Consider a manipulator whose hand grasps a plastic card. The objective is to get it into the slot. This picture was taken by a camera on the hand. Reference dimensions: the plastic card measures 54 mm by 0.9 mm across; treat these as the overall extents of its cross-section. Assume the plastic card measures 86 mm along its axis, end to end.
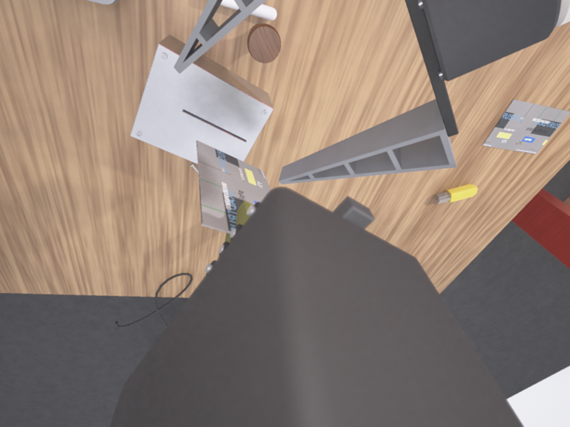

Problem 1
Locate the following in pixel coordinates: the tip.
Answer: (232, 156)
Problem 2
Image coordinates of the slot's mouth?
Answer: (216, 126)
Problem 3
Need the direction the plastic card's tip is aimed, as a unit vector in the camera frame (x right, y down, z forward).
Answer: [-0.26, -0.64, 0.73]
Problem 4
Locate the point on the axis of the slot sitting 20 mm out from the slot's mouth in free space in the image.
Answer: (215, 136)
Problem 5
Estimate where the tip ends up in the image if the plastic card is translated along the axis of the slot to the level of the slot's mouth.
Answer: (231, 134)
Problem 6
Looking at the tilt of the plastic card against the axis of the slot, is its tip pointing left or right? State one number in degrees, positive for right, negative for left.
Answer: -6.7
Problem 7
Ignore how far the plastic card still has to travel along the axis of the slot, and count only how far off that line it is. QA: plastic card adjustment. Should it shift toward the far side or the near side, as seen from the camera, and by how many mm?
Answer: Near side, 5 mm
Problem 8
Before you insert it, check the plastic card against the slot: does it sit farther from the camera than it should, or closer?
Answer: Farther
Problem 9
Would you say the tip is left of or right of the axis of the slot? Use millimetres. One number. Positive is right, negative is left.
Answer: +13
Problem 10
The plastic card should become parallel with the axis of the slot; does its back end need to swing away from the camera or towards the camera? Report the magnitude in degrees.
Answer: Towards, 0.5 deg
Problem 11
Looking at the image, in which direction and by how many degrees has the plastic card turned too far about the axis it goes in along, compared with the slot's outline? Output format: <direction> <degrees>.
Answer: clockwise 3.1
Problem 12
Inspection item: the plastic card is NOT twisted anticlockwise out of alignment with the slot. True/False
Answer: True
